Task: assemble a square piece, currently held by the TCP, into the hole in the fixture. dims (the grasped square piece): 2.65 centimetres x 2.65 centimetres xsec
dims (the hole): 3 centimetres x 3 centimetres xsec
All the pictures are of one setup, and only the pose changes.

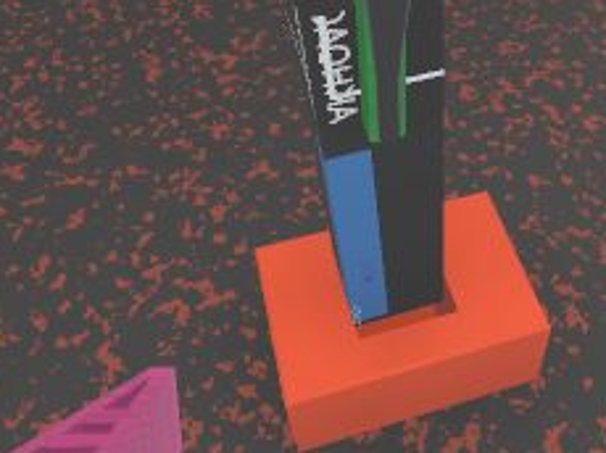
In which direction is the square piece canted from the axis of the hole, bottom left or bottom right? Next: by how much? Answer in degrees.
right, 2 degrees
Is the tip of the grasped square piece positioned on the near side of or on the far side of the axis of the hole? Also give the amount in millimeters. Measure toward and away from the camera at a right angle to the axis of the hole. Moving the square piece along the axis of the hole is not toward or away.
near side, 0.6 mm
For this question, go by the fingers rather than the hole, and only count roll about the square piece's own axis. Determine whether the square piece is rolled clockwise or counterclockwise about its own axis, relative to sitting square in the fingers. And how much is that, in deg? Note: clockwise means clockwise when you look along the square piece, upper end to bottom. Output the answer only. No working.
0 degrees

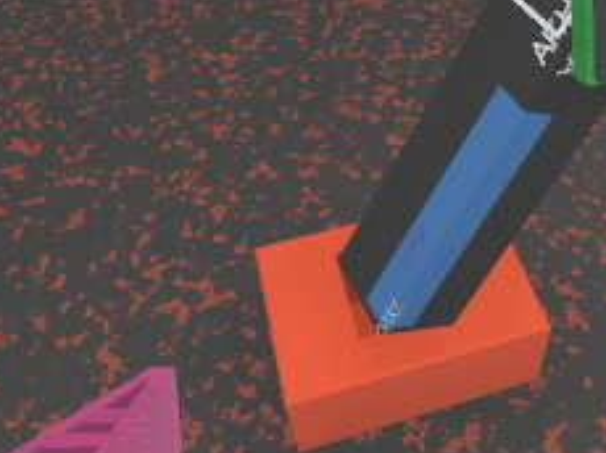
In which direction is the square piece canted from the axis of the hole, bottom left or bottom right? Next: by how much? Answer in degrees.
left, 28 degrees
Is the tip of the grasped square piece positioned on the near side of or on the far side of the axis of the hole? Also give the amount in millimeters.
near side, 10.2 mm
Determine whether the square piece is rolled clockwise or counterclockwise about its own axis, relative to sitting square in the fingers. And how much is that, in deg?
counterclockwise, 21 degrees

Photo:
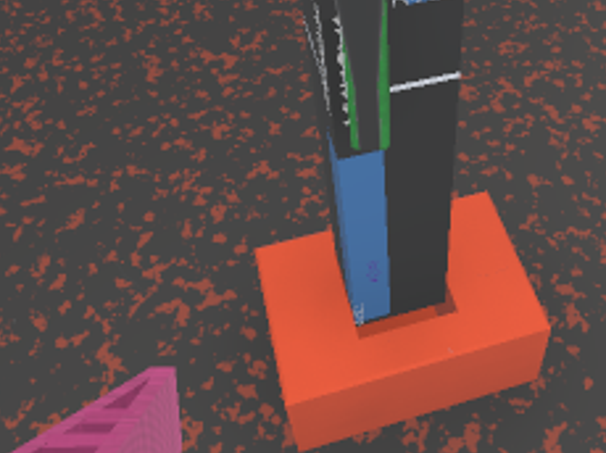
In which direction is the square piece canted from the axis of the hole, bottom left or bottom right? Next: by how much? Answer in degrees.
0 degrees
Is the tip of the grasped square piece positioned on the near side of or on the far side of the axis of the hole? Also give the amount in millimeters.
near side, 0.4 mm
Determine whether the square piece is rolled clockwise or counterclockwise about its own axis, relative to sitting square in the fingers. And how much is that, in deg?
counterclockwise, 18 degrees

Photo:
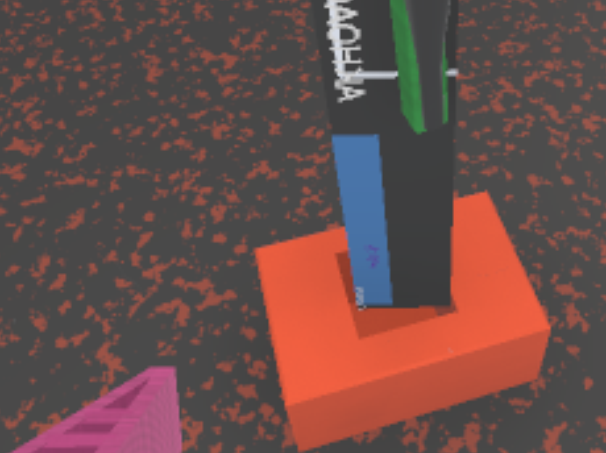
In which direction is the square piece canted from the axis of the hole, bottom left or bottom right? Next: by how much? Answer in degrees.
right, 1 degree
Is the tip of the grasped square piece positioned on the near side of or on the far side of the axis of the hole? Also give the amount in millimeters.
far side, 1.0 mm
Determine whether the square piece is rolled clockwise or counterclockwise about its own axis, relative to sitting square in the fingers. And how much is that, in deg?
clockwise, 24 degrees

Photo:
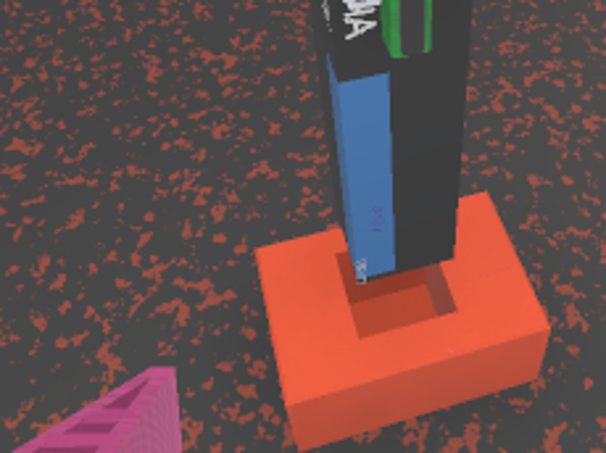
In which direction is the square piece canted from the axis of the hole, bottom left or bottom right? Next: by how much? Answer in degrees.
0 degrees
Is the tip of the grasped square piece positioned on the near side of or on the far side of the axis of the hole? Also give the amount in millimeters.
0.0 mm

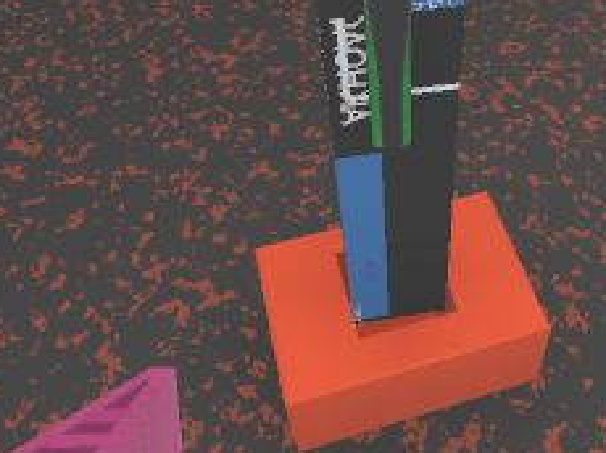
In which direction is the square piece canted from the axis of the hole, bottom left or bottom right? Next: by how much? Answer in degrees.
0 degrees
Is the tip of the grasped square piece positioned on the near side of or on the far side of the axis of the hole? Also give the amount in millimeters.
near side, 0.4 mm
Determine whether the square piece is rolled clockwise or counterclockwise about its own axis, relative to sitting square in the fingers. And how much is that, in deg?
counterclockwise, 3 degrees

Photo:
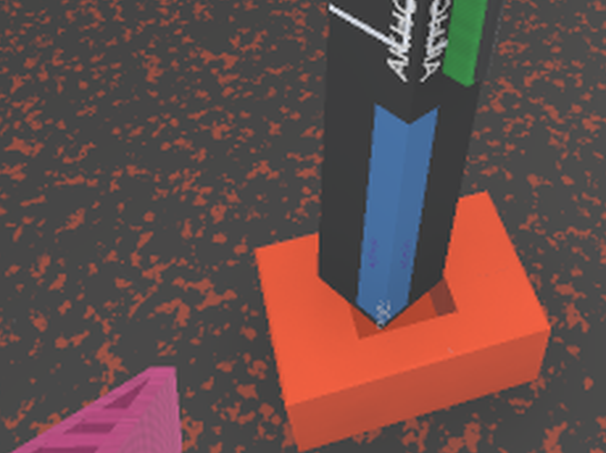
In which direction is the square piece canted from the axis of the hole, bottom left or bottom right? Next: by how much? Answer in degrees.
left, 7 degrees
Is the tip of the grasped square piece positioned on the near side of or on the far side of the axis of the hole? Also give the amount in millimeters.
near side, 0.2 mm
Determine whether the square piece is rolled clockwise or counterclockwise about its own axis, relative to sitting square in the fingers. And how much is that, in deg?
0 degrees

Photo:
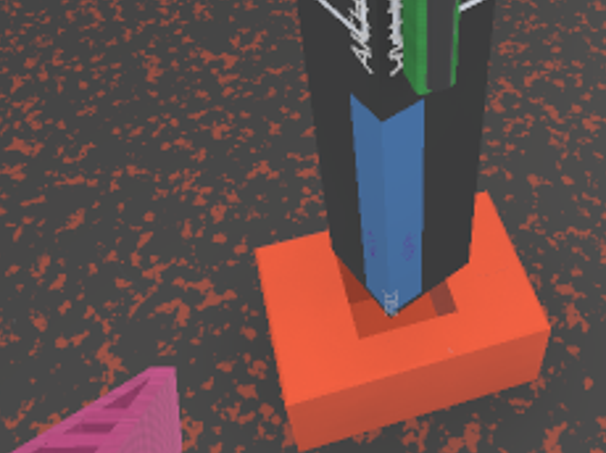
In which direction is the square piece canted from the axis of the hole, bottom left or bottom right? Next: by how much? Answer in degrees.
0 degrees
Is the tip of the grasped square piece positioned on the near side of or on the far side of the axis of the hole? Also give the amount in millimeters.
near side, 7.4 mm
